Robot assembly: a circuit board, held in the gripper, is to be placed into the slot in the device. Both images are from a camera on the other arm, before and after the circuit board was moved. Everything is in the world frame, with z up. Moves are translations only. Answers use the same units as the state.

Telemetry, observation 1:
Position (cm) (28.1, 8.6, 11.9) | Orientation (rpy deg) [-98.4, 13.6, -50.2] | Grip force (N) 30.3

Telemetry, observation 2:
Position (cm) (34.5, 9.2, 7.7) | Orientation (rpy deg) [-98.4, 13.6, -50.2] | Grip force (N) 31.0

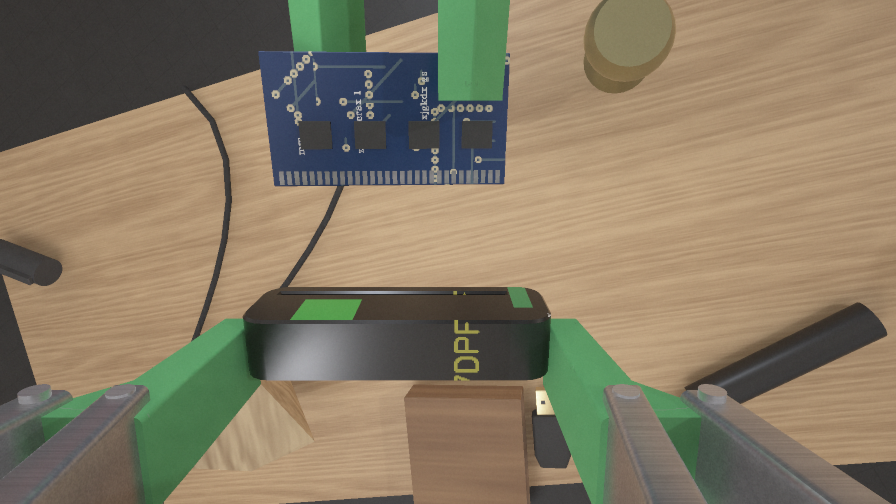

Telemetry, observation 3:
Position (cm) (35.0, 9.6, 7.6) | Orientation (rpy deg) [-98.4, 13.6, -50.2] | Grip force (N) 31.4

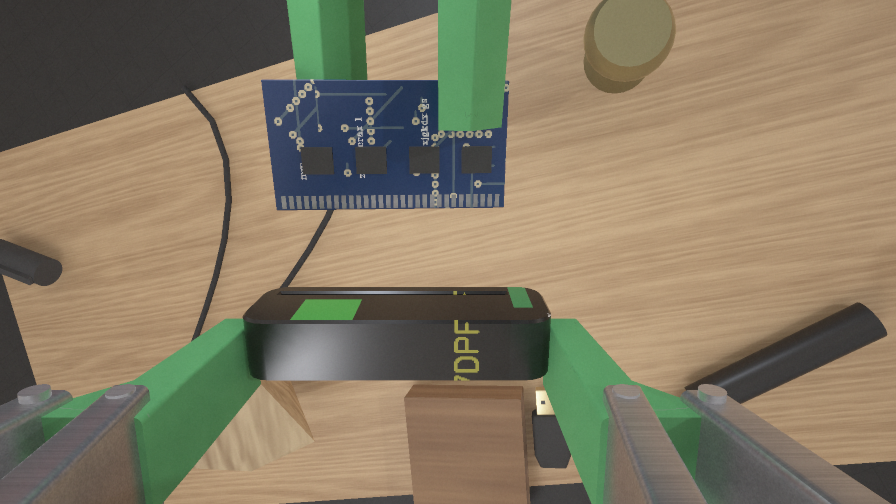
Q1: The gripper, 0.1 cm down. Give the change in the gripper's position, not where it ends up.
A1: (0.0, 0.0, -0.1)
